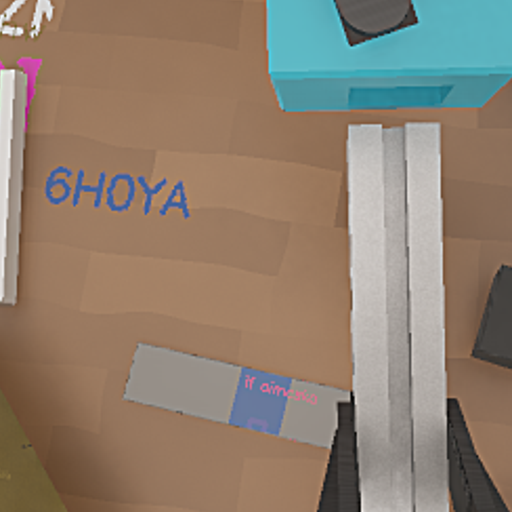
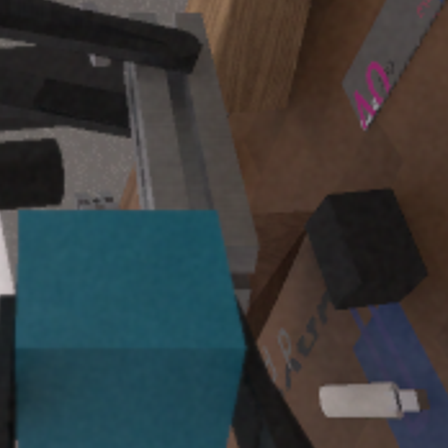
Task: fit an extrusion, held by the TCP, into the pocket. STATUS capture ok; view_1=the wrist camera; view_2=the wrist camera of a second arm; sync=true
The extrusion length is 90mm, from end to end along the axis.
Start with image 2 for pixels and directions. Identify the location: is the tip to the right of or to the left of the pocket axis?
Right
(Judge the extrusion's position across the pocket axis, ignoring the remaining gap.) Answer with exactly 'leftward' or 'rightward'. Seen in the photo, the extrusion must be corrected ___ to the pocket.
leftward
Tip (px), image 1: (390, 130)
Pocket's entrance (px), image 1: (397, 96)
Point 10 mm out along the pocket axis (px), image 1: (398, 144)
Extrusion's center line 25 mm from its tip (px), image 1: (393, 239)
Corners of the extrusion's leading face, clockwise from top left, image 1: (348, 125), (439, 123), (428, 136), (346, 138)
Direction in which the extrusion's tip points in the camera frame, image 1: [-0.02, -1.00, 0.00]
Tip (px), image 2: (204, 280)
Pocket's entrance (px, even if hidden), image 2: (125, 299)
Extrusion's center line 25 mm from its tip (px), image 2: (189, 199)
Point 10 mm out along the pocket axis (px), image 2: (121, 263)
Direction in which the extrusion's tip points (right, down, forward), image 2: [0.00, 0.61, -0.79]
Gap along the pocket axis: 4.7 mm
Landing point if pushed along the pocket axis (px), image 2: (207, 297)
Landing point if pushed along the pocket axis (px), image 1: (389, 110)
